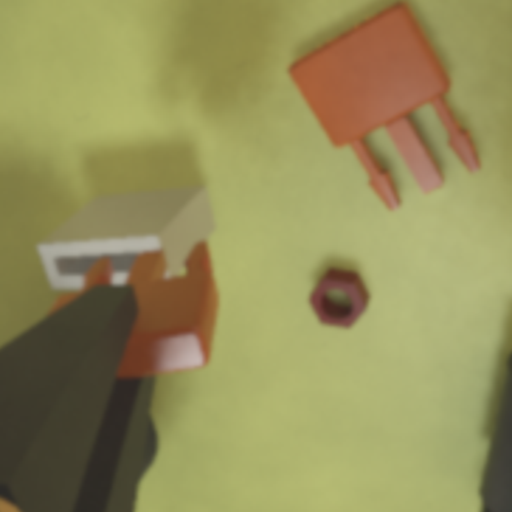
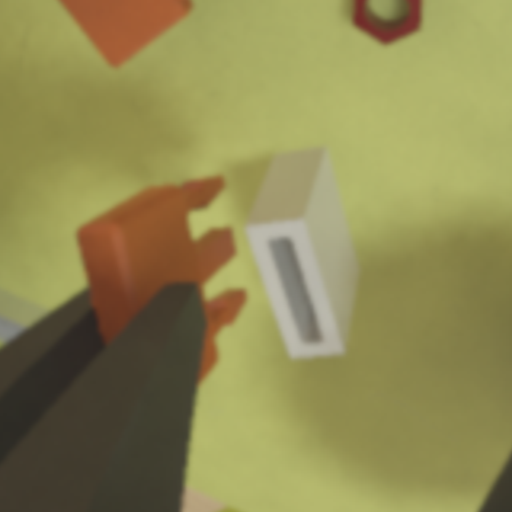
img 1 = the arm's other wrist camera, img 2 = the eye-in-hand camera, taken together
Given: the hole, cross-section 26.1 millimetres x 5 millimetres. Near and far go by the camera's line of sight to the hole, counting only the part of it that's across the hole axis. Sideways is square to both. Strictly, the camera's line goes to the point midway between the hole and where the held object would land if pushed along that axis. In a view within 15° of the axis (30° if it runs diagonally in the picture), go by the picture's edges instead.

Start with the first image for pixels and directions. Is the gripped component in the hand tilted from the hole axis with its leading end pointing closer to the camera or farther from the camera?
Farther
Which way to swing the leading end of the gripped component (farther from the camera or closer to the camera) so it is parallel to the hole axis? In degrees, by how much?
Closer, 14.9°
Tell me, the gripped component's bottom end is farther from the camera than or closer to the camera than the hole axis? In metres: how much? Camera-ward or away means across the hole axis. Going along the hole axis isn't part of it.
Closer, 0.0200 m
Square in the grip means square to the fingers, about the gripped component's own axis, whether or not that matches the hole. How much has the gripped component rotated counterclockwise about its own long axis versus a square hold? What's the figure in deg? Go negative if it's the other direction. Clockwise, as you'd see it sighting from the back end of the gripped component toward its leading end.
+2.9
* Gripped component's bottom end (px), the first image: [153, 258]
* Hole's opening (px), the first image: [101, 264]
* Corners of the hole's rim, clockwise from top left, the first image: [52, 257], [148, 250], [154, 271], [59, 276]
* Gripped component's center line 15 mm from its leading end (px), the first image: [140, 291]
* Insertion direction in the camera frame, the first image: [0.14, -0.45, 0.88]
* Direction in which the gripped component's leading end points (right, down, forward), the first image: [-0.14, -0.38, 0.92]
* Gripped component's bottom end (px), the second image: [225, 239]
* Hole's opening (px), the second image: [296, 293]
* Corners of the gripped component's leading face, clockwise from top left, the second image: [201, 176], [223, 174], [248, 300], [227, 302]
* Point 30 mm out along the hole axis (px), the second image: [267, 403]
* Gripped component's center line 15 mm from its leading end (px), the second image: [191, 269]
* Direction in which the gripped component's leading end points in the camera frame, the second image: [0.11, -0.28, 0.95]
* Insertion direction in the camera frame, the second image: [0.02, -0.53, 0.85]
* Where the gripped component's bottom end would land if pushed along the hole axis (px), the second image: [239, 207]
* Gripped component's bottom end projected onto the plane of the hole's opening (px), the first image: [174, 235]
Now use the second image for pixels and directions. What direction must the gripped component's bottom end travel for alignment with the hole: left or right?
Right
